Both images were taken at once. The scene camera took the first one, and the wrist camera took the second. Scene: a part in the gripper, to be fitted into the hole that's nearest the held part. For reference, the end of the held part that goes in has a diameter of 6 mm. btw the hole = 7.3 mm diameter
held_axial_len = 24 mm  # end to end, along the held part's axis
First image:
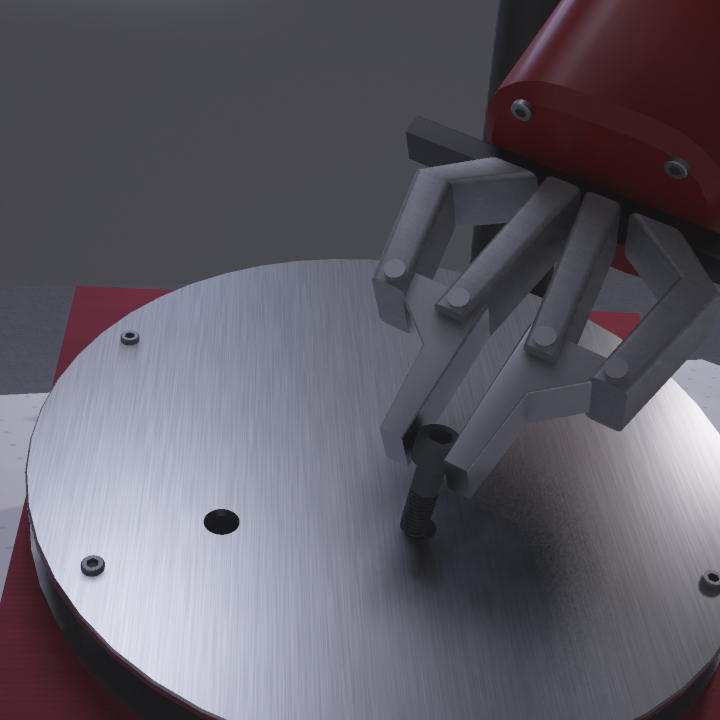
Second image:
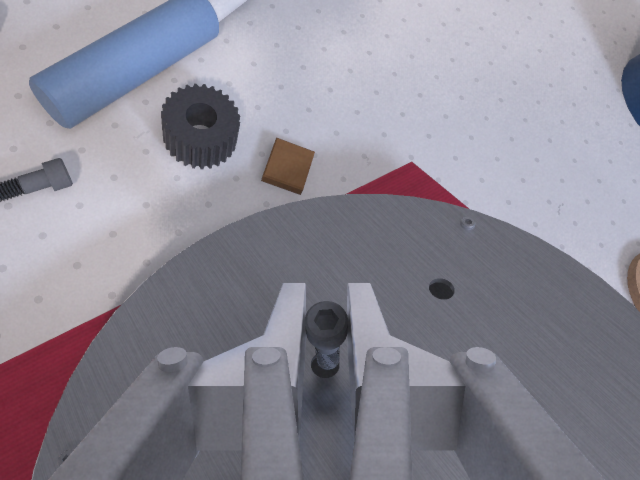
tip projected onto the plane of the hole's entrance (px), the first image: x=412, y=529
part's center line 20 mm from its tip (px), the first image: x=436, y=451
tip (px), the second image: x=328, y=358

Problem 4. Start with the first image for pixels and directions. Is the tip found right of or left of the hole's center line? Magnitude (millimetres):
left, 1 mm

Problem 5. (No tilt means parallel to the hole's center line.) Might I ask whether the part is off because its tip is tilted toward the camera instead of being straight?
Yes

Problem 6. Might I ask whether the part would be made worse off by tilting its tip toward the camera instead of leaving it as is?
Yes
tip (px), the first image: x=413, y=527

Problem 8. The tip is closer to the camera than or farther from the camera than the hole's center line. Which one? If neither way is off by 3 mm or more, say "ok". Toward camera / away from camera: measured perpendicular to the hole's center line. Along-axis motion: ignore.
ok
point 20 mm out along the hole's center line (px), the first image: x=432, y=455
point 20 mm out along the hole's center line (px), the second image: x=327, y=323
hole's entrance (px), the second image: x=325, y=364
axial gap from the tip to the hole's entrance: 0 mm
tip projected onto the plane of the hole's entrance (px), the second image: x=327, y=359
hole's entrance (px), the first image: x=418, y=527

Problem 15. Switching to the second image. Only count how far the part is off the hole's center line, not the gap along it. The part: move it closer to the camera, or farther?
Closer

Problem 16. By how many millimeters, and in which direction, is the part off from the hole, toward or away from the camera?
1 mm away from the camera
